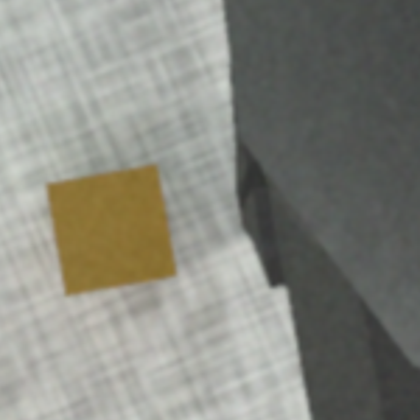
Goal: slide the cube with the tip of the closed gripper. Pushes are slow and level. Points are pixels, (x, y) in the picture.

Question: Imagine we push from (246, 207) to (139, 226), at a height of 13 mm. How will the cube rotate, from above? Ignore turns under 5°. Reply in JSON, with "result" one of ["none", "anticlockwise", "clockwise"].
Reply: {"result": "none"}
